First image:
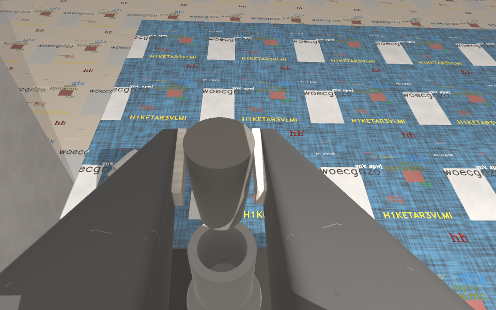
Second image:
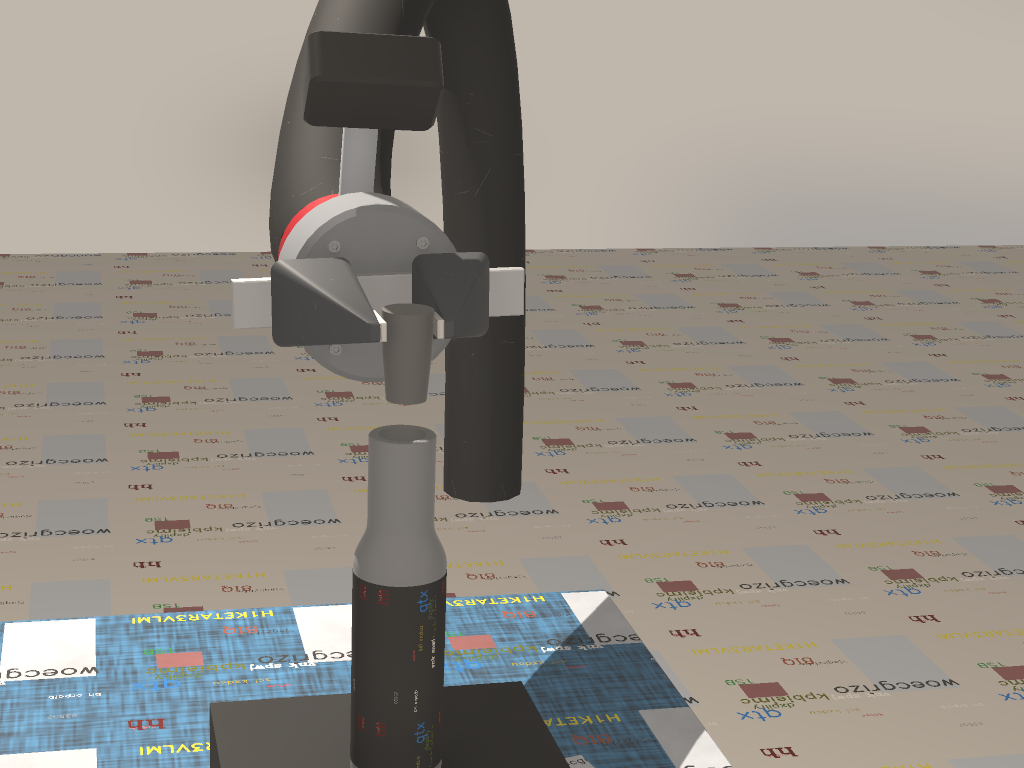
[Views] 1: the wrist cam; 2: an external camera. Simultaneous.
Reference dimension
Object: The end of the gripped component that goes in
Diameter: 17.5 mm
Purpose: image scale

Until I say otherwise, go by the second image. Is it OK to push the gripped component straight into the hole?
Not yet. Shift the gripped component 1.1 mm left and 5.6 mm to the far side. Then guide it straight in.
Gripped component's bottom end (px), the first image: (221, 210)
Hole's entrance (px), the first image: (222, 247)
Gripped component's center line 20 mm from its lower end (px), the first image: (220, 172)
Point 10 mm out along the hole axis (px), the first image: (221, 233)
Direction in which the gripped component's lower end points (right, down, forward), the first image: [-0.04, 0.67, 0.74]
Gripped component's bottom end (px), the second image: (406, 399)
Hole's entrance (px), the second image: (402, 434)
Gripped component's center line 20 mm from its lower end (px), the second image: (407, 344)
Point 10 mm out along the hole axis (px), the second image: (403, 407)
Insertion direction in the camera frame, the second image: [-0.04, 0.96, 0.26]
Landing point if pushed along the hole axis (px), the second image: (405, 438)
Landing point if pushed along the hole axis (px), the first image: (222, 232)

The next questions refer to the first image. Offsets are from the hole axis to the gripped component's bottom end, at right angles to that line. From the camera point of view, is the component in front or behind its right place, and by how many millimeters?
Behind, 5.7 mm

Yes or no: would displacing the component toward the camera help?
Yes
